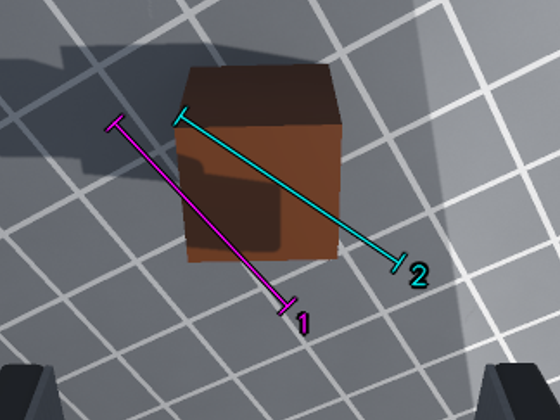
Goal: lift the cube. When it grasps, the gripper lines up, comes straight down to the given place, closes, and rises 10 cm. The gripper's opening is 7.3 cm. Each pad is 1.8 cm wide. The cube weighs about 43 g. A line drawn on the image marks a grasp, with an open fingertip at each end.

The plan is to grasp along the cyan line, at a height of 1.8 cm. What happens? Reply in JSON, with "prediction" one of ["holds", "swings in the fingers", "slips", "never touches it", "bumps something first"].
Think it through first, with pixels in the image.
Open fingertips: (180, 116) and (398, 262)
Way in: a finger hits the cube at (188, 127).
Answer: {"prediction": "bumps something first"}
